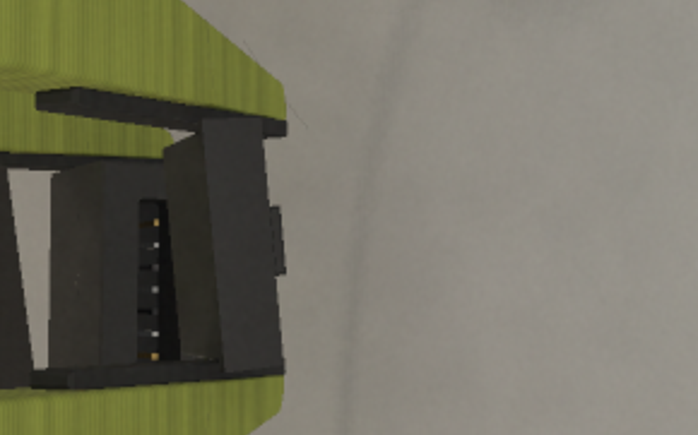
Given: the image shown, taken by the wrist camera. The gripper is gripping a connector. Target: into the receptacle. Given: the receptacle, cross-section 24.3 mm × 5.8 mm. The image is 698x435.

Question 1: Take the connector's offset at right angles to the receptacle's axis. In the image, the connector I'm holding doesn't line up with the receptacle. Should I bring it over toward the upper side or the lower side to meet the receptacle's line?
lower
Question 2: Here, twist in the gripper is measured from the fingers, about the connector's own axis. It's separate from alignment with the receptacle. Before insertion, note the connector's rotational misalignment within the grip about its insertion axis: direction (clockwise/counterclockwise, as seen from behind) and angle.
Counterclockwise, 6°
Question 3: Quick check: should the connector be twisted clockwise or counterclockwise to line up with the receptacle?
clockwise
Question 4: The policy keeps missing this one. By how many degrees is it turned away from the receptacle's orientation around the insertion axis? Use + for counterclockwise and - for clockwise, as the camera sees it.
6°
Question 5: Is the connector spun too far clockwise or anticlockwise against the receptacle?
anticlockwise
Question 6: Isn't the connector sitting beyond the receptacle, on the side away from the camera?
No
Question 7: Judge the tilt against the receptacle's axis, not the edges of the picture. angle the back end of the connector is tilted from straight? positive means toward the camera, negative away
+9°
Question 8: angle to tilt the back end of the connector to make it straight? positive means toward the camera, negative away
-9°
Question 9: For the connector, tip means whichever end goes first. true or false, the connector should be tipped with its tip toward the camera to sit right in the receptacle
true
